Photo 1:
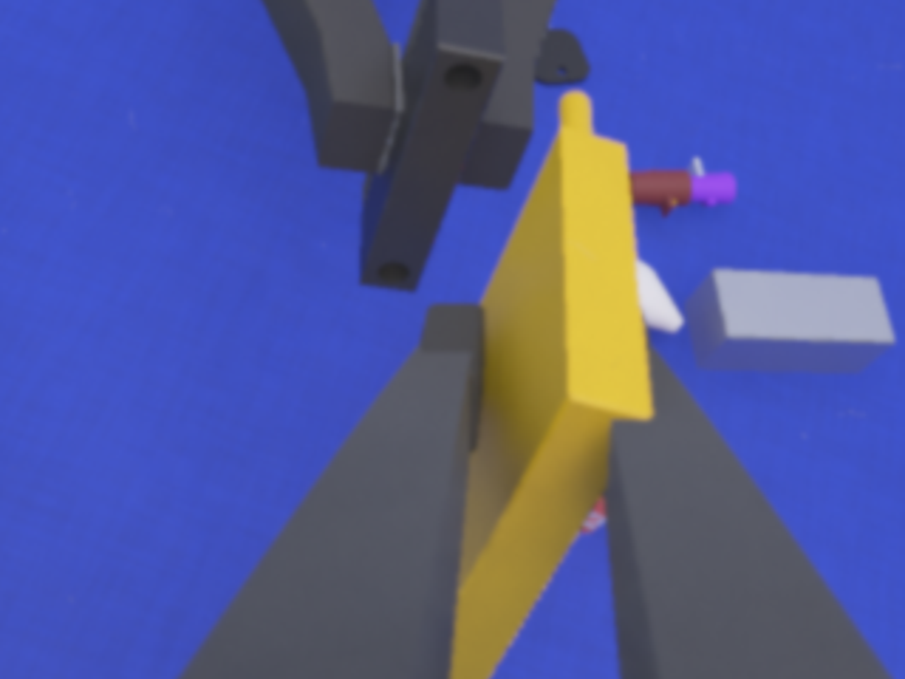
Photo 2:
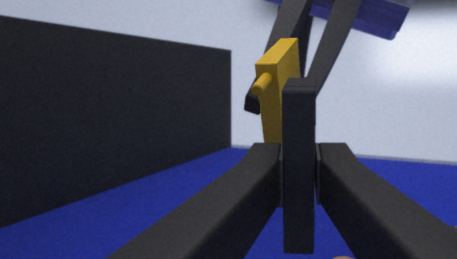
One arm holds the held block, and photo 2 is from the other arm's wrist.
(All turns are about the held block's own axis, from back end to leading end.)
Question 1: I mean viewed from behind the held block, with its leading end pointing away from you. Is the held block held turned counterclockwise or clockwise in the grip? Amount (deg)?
20° clockwise

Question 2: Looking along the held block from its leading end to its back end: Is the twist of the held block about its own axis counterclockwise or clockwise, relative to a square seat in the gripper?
counterclockwise

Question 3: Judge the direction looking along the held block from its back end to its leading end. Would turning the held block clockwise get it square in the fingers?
no
